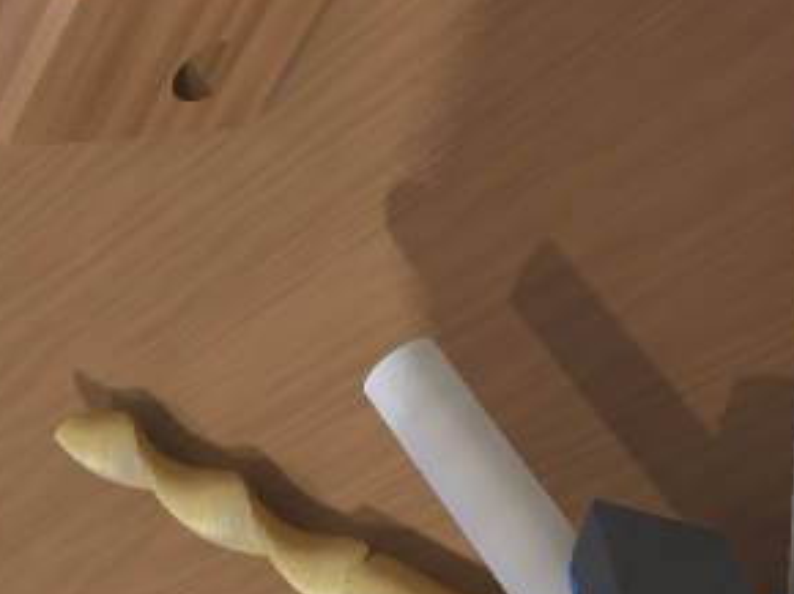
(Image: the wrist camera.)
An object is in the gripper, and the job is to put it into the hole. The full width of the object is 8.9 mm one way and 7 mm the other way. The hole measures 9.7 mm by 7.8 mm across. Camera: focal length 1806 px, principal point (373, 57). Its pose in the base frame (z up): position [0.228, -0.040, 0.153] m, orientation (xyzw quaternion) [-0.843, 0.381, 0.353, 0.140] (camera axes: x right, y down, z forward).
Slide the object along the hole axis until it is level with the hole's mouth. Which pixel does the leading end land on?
(185, 72)
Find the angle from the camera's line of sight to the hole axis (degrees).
57 deg
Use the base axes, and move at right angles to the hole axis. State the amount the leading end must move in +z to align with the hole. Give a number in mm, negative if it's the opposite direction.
-3.5
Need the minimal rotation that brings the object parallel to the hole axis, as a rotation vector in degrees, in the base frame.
[0, 0, 0]
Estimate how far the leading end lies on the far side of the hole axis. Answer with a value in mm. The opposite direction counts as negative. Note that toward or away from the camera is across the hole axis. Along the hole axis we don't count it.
-2.7
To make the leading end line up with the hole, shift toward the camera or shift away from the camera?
away
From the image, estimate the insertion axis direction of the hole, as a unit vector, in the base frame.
[0.00, 1.00, 0.00]
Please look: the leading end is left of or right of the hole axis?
left
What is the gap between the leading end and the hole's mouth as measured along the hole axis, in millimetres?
45.6 mm
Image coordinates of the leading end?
(399, 367)
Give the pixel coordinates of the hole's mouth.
(208, 71)
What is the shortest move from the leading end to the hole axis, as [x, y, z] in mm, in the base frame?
[0.0, 0.0, -3.5]
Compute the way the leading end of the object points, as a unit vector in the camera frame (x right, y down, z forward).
[-0.54, -0.67, 0.51]
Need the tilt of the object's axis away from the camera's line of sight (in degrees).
68 deg
